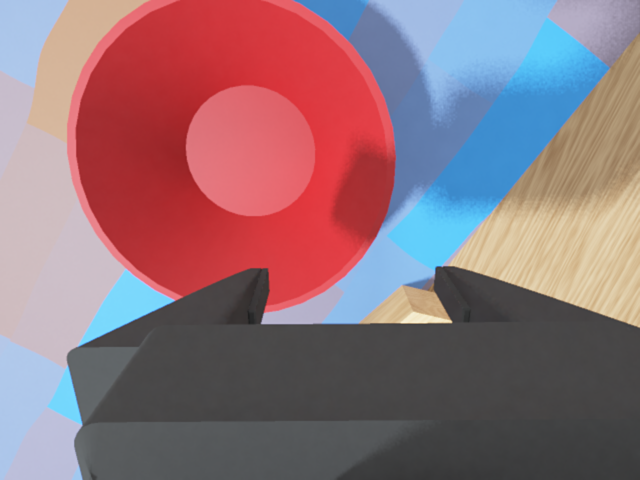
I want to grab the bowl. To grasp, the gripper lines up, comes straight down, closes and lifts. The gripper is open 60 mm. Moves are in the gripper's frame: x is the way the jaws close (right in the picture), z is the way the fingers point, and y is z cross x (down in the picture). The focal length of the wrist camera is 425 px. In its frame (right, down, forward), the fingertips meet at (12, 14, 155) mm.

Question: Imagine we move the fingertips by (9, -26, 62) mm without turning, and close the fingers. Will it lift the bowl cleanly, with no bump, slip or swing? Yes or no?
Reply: No

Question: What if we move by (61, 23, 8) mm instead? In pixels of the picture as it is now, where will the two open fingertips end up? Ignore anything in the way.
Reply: (426, 322) and (576, 320)

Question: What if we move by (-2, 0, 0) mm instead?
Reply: (263, 279) and (428, 277)
